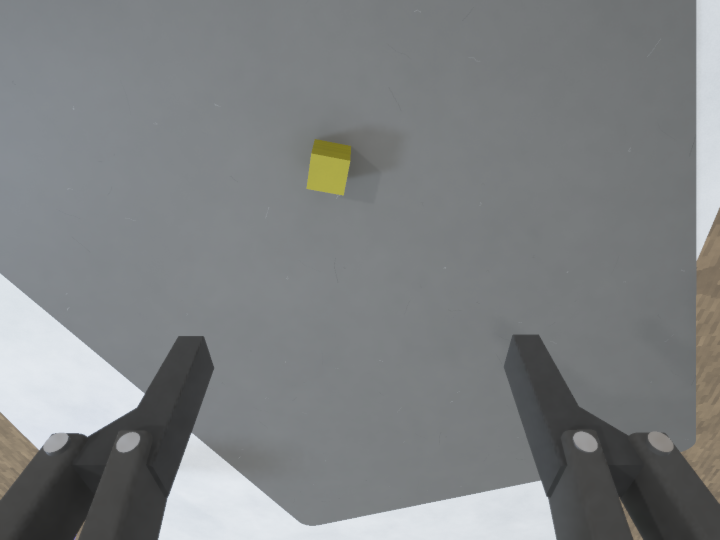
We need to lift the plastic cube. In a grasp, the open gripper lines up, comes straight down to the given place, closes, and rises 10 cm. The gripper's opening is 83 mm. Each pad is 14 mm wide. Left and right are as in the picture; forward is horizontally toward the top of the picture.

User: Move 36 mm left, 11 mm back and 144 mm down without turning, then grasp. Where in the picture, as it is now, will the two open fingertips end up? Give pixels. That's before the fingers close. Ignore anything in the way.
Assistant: (221, 170) and (370, 169)

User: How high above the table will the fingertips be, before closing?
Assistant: 12 mm

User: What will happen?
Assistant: It's held firmly, and lifts cleanly.
